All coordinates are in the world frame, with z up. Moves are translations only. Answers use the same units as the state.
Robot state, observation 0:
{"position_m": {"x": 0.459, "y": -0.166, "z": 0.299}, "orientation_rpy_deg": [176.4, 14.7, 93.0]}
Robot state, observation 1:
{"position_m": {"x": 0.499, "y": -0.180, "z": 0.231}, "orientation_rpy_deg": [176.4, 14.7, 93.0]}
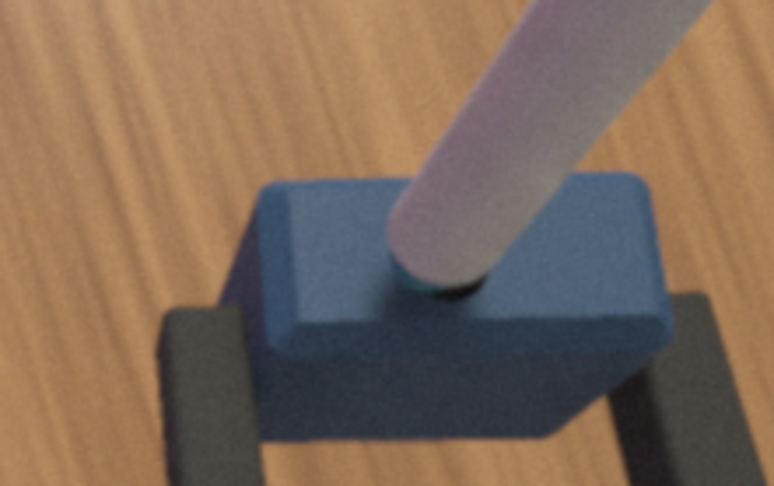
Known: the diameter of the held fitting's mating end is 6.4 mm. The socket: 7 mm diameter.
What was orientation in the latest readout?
[176.4, 14.7, 93.0]
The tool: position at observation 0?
{"x": 0.459, "y": -0.166, "z": 0.299}
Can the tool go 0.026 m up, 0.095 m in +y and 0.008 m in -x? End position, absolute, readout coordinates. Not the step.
{"x": 0.491, "y": -0.085, "z": 0.257}
